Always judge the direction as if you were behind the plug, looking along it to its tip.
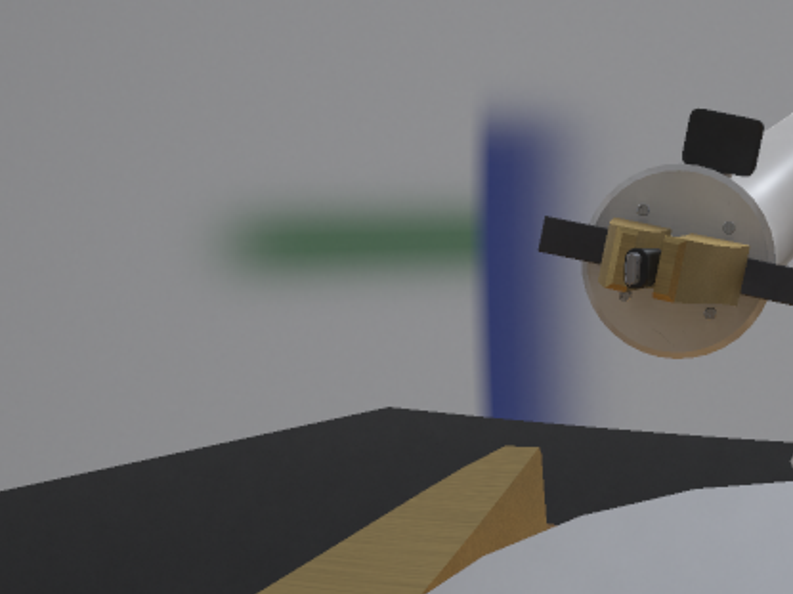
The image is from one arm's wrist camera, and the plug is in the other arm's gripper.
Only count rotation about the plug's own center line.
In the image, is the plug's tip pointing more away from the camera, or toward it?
Toward
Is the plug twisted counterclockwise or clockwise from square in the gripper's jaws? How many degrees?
Clockwise, 8°
